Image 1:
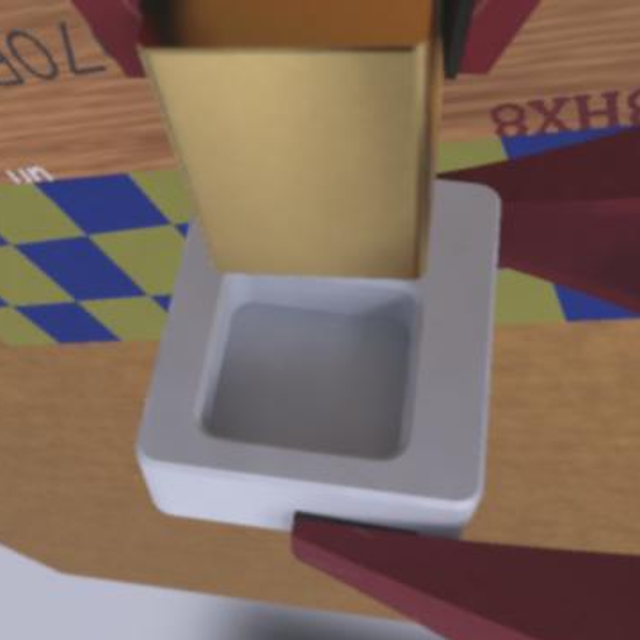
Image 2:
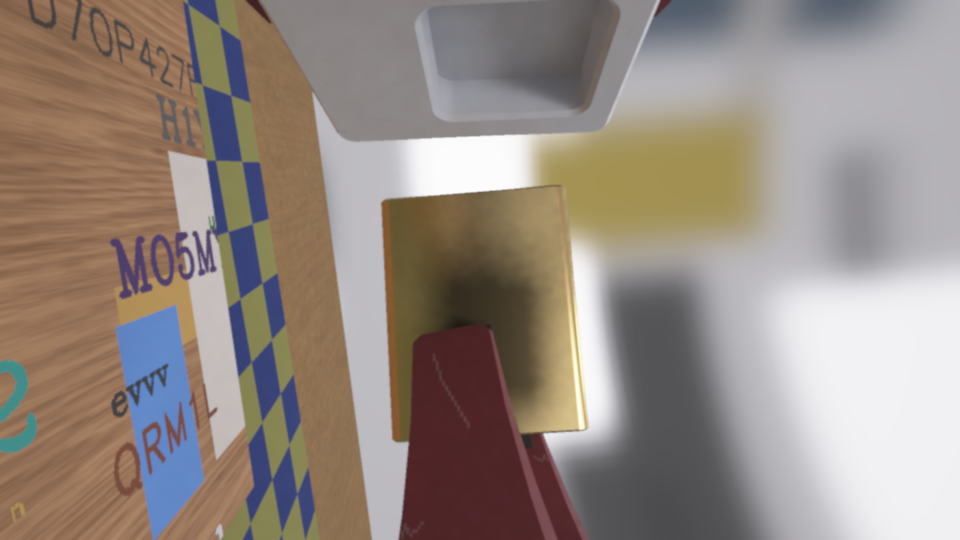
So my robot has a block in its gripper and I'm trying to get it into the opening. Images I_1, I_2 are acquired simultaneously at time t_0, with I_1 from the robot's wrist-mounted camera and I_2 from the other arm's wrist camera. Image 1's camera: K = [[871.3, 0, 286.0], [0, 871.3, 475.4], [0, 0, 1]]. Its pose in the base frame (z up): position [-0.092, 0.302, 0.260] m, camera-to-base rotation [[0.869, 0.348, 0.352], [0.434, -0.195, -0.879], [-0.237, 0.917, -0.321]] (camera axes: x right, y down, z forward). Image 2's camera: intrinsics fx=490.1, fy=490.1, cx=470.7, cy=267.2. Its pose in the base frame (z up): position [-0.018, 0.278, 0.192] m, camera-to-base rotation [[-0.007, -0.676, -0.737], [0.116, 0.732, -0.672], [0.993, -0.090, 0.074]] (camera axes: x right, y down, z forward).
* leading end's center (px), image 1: (329, 191)
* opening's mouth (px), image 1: (312, 356)
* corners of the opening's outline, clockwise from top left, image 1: (231, 265), (420, 287), (402, 458), (196, 430)
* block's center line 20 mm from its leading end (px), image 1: (309, 39)
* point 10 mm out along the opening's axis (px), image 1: (314, 312)
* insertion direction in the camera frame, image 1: [0.00, 0.41, 0.91]
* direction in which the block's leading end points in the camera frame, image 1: [0.13, 0.39, 0.91]
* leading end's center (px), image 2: (475, 213)
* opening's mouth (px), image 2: (513, 70)
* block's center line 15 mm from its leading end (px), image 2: (483, 317)
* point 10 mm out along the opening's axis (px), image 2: (516, 127)
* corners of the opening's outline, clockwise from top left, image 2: (418, 12), (618, 1), (583, 113), (439, 119)
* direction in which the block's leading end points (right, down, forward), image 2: [-0.07, -0.99, 0.13]
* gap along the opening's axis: 24 mm
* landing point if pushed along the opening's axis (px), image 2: (472, 71)
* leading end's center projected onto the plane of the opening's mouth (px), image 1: (321, 316)

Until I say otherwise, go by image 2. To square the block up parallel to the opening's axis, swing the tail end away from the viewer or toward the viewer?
toward

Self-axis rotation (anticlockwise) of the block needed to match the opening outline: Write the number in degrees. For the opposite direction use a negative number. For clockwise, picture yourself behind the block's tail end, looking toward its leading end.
0

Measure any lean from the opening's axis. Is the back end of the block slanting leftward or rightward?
It slants rightward.

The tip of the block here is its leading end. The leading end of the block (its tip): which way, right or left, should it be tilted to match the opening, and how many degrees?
Right, 2°

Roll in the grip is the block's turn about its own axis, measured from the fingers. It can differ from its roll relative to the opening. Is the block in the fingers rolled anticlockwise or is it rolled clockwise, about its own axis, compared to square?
clockwise
